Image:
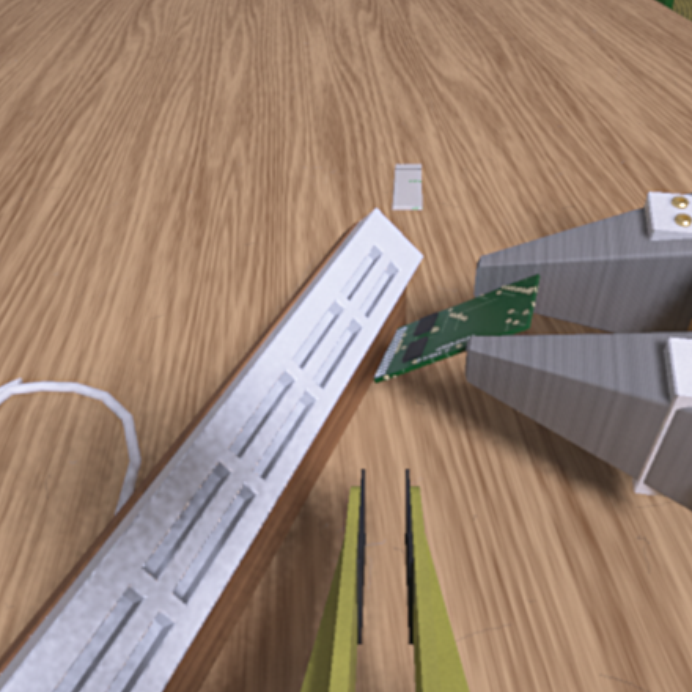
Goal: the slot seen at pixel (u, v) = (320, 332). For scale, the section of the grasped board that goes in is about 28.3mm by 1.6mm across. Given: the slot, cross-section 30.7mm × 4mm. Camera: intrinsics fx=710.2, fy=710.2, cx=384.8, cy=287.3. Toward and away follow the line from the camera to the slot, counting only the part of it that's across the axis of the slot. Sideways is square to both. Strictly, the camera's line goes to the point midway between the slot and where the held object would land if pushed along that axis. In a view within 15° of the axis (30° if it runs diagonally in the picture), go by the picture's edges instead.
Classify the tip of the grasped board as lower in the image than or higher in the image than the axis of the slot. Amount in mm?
Lower, 17.1 mm
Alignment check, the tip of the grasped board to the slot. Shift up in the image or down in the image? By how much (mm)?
Up, 17.1 mm
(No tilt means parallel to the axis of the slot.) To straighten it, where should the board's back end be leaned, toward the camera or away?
It should be leaned toward the camera.
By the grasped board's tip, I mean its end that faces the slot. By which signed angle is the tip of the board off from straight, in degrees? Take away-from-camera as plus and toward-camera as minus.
-10°
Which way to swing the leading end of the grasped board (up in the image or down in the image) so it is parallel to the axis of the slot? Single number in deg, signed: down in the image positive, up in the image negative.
10
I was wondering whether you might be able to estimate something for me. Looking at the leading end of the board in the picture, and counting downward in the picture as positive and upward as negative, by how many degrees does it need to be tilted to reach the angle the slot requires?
+10°
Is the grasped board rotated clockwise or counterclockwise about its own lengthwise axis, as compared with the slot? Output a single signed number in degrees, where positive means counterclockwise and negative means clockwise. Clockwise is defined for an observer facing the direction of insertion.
-1
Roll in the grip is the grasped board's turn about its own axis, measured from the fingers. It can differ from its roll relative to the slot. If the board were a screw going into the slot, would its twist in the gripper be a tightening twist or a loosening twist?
It would be a tightening twist of 15 degrees.
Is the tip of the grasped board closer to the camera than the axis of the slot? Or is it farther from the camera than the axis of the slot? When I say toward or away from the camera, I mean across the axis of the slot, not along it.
Farther
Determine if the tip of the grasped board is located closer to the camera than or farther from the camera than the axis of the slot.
Farther
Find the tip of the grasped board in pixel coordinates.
x=387, y=354
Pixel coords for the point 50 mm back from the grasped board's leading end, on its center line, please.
x=532, y=299
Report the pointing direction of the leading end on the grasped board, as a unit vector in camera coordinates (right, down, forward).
[-0.80, 0.35, 0.48]
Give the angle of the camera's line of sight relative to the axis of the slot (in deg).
45 degrees
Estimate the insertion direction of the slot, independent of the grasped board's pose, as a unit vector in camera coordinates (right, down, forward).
[-0.63, 0.46, 0.62]
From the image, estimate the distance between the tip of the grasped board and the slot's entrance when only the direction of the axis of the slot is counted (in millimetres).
5.8 mm
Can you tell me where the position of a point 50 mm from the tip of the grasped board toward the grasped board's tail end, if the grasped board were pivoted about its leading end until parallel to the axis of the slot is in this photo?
x=505, y=279
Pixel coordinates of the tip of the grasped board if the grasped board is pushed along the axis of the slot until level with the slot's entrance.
x=375, y=362
